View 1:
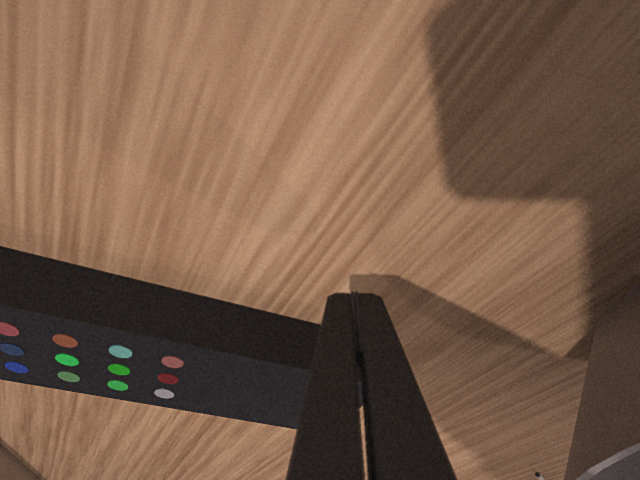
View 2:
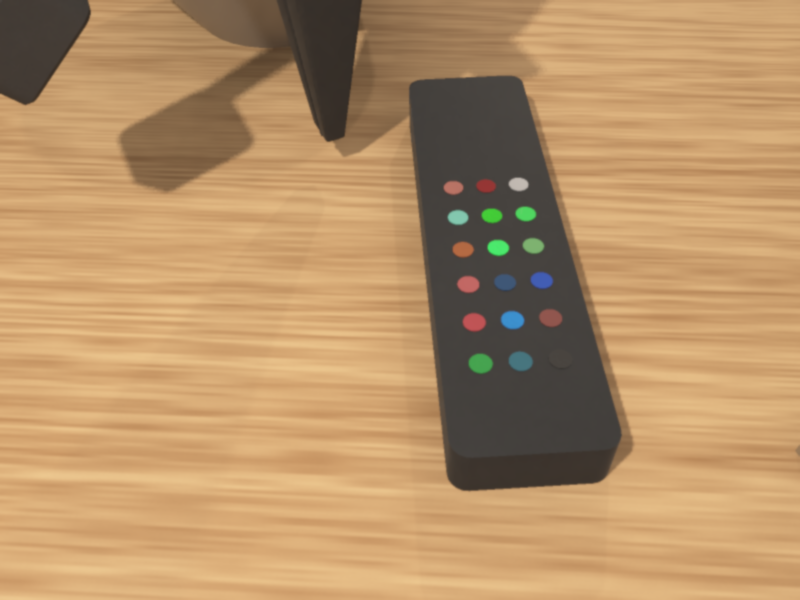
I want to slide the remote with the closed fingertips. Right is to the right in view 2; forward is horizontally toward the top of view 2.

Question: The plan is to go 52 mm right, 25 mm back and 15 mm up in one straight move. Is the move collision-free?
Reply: Yes
